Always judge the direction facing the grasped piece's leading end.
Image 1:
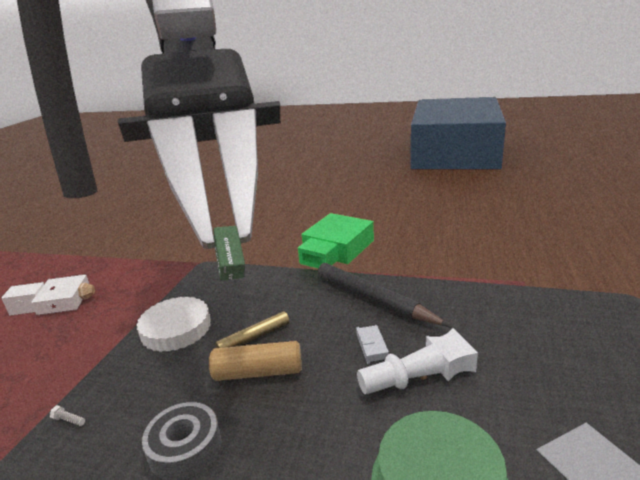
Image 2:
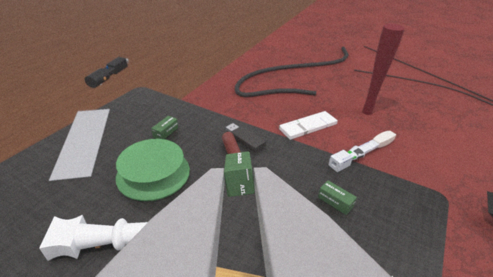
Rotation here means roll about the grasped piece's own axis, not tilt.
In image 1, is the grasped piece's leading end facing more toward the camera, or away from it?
Toward
